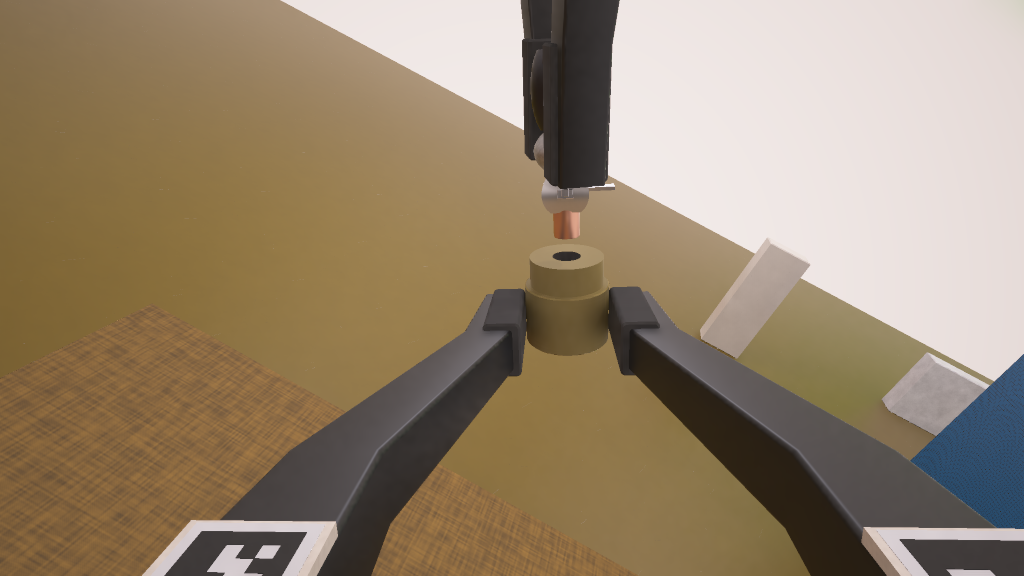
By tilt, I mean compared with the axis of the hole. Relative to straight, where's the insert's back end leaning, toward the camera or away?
It's leaning away from the camera.
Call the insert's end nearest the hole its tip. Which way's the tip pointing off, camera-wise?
Toward the camera.
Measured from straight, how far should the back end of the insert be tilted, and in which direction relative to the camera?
4°, toward the camera
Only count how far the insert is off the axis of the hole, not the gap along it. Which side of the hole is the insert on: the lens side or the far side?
the lens side
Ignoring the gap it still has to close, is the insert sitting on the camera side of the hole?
Yes
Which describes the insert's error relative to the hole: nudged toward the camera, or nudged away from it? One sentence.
It's nudged toward the camera.
